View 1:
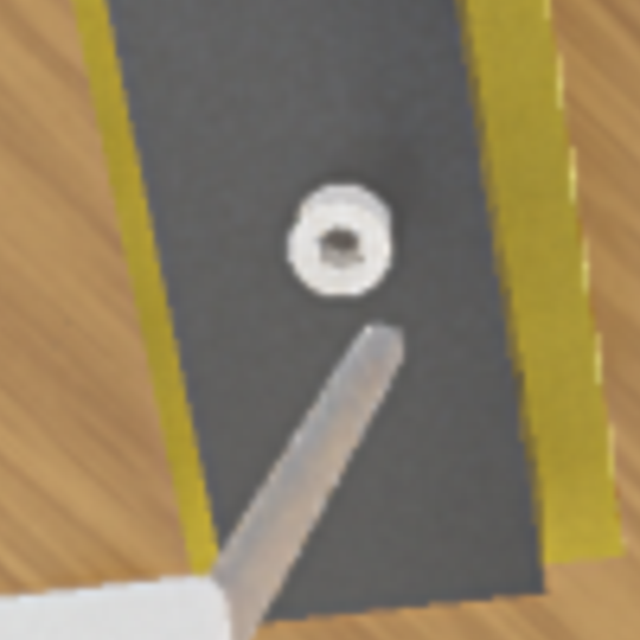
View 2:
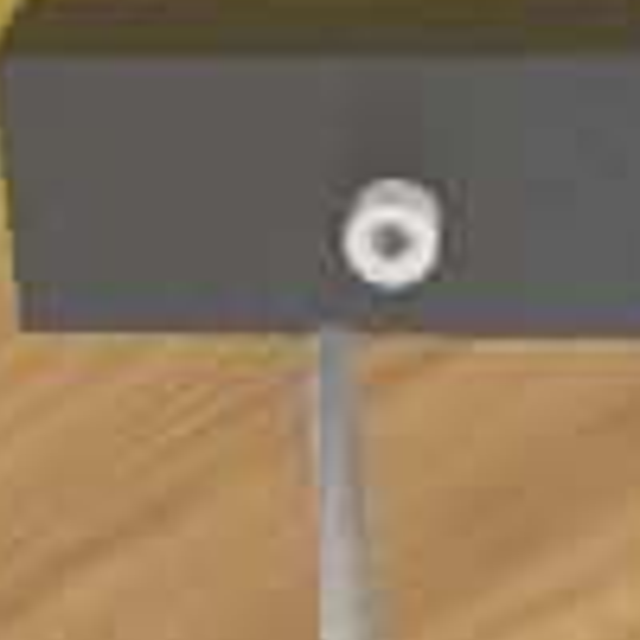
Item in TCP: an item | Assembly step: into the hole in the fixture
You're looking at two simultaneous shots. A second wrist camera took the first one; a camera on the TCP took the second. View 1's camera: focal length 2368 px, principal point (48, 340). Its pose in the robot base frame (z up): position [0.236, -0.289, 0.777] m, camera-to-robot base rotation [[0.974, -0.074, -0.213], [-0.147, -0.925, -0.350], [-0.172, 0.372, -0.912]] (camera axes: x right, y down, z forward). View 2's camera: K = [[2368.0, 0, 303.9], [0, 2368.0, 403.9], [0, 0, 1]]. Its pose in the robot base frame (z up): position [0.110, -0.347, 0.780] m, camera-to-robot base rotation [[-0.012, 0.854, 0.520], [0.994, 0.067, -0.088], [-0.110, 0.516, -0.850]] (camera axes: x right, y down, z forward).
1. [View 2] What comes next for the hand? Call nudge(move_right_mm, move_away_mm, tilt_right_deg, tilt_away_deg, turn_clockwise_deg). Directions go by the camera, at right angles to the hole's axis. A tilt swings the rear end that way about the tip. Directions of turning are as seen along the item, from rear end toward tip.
nudge(3.8, -4.4, -6, 7, 6)
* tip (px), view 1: (381, 345)
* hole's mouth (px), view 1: (339, 249)
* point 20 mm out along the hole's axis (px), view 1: (325, 331)
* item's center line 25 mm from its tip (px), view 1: (330, 431)
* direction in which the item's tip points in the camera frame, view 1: [0.28, -0.26, 0.92]
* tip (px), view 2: (332, 342)
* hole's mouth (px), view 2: (390, 244)
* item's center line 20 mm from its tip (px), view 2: (339, 438)
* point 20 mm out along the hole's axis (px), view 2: (373, 345)
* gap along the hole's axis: 13 mm
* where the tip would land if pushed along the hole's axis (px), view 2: (345, 276)
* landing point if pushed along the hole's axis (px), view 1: (387, 291)
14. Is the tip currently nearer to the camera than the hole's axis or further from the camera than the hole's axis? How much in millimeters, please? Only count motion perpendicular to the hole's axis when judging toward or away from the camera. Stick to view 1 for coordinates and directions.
3 mm further
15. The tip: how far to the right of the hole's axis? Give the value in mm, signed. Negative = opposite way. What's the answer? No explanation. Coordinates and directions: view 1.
5
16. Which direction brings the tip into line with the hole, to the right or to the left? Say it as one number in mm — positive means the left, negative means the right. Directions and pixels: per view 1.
5
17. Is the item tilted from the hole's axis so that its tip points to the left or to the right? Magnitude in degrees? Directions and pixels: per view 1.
7° right
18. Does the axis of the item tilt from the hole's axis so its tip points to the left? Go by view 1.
no
